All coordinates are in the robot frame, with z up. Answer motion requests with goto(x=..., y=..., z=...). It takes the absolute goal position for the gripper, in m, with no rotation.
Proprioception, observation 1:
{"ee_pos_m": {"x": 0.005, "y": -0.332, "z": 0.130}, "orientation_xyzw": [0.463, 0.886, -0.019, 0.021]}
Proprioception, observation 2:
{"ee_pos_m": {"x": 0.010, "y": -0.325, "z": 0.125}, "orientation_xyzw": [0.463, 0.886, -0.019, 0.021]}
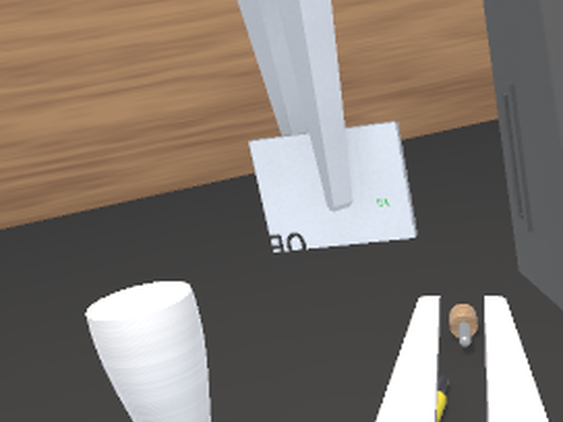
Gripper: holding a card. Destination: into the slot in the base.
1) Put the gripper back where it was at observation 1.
goto(x=0.005, y=-0.332, z=0.130)

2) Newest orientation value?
[0.463, 0.886, -0.019, 0.021]
